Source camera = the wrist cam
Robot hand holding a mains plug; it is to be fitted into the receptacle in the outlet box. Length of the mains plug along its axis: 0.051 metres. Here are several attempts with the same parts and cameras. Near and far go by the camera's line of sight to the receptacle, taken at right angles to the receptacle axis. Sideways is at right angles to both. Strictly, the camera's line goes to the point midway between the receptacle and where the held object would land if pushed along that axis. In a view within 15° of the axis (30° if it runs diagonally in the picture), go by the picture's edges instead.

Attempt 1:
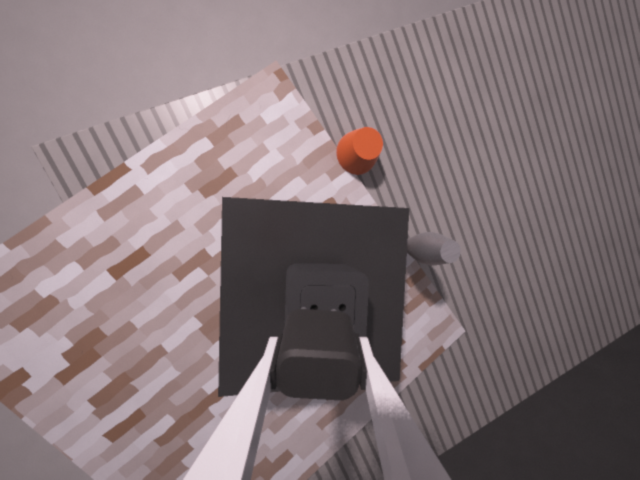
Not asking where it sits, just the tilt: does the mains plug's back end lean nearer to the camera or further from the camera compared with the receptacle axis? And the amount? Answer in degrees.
6.7° further
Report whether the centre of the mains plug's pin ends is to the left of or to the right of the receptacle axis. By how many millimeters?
6.1 mm left
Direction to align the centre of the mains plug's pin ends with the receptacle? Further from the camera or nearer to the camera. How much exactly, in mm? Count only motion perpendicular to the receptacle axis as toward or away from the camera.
3.5 mm further
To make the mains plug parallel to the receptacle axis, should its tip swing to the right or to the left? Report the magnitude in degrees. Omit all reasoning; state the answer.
15.8° left
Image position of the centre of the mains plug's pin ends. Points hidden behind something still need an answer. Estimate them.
(318, 310)
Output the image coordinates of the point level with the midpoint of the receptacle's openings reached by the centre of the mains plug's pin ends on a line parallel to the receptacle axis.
(317, 308)
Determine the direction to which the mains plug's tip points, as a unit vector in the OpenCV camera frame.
[0.00, -0.28, 0.96]

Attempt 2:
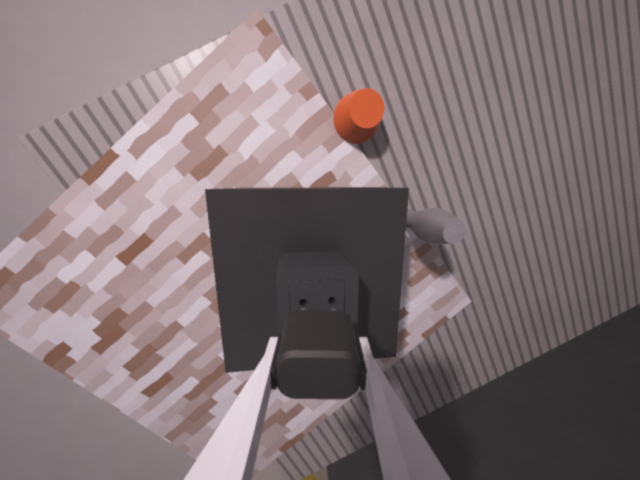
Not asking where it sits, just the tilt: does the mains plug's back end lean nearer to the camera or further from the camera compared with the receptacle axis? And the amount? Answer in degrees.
2.0° further
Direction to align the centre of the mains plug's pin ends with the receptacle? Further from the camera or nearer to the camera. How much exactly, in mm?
2.9 mm nearer
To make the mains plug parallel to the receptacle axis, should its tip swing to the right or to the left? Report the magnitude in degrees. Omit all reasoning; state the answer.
7.6° left
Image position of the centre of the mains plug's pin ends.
(318, 310)
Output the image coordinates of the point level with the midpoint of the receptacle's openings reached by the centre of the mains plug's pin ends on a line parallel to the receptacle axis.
(317, 305)
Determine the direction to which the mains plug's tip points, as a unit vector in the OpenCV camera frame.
[0.00, -0.28, 0.96]

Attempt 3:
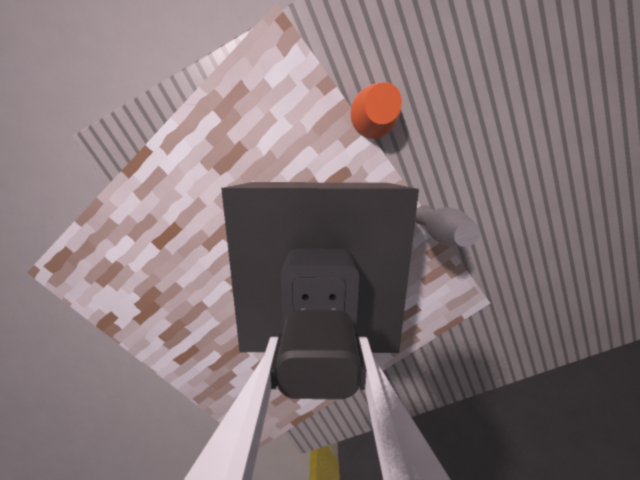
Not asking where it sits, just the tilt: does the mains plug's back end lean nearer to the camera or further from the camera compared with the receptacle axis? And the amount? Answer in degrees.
0.0°
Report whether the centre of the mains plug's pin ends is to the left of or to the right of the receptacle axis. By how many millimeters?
0.0 mm
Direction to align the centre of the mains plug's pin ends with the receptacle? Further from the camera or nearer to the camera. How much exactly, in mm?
0.0 mm
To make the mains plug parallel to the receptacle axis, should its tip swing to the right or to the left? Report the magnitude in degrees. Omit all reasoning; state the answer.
0.0°
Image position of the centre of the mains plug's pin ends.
(318, 310)
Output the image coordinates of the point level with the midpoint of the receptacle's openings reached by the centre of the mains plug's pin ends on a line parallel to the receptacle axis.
(318, 297)
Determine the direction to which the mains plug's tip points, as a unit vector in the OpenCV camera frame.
[0.00, -0.28, 0.96]

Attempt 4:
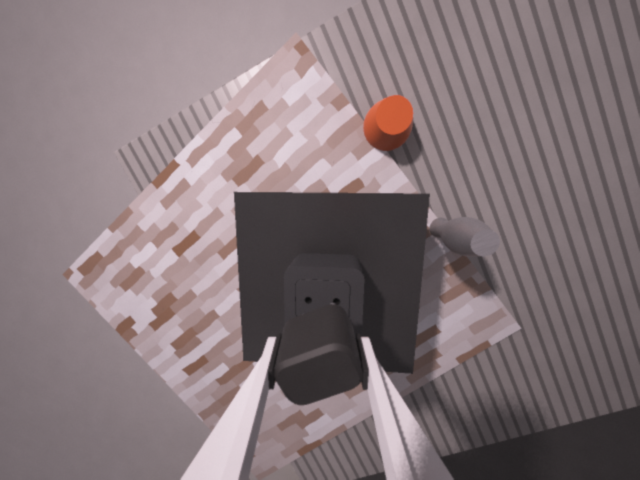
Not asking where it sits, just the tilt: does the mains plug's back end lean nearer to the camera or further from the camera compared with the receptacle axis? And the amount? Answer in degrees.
4.8° further
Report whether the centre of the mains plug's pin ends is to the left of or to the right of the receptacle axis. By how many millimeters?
1.0 mm left
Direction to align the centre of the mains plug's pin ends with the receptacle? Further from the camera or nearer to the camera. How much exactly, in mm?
2.0 mm nearer
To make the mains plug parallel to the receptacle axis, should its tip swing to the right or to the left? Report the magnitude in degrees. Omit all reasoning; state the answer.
6.4° right
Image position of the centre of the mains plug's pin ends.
(318, 310)
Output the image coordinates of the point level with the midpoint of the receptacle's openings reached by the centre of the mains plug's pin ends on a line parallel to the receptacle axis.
(320, 303)
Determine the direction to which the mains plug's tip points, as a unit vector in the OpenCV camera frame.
[0.00, -0.28, 0.96]

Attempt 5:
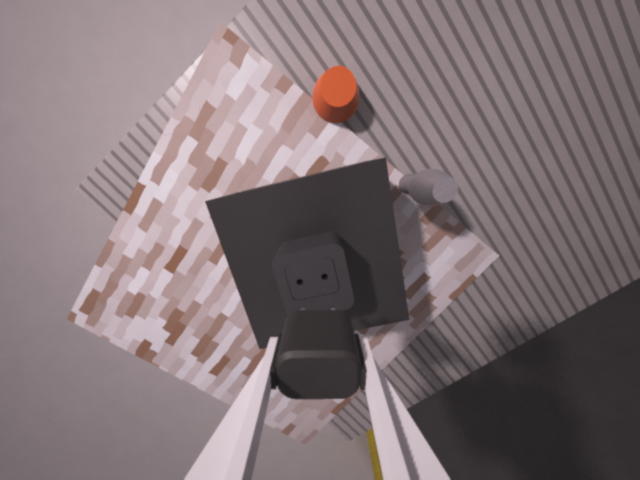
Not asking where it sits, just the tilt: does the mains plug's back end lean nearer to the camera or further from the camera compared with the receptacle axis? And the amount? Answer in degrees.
0.0°
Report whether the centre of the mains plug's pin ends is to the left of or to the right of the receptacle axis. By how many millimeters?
5.4 mm right
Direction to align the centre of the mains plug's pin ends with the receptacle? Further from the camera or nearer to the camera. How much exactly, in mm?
7.2 mm nearer
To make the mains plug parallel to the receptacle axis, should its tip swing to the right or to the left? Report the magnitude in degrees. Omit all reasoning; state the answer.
0.0°
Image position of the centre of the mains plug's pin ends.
(318, 310)
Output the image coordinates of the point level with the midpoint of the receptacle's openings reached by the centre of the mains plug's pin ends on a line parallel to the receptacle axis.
(319, 288)
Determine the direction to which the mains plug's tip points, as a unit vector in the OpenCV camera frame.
[0.00, -0.28, 0.96]

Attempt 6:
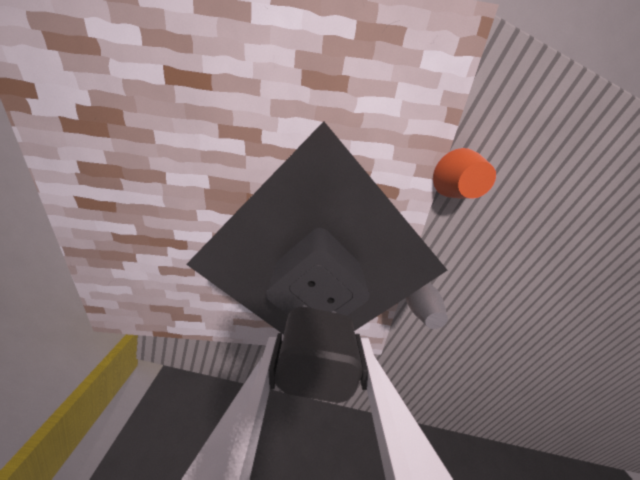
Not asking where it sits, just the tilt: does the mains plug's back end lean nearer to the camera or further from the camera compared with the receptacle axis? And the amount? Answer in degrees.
9.2° nearer
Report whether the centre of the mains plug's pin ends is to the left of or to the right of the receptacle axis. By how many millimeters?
1.7 mm left
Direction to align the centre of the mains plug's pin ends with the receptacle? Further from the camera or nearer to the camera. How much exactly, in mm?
4.5 mm nearer
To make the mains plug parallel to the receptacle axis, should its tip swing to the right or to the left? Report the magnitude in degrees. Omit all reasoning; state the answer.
0.2° left
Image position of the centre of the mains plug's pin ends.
(318, 310)
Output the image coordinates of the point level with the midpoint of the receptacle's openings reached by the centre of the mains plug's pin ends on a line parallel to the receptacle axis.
(318, 297)
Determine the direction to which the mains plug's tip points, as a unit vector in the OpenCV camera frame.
[0.00, -0.28, 0.96]
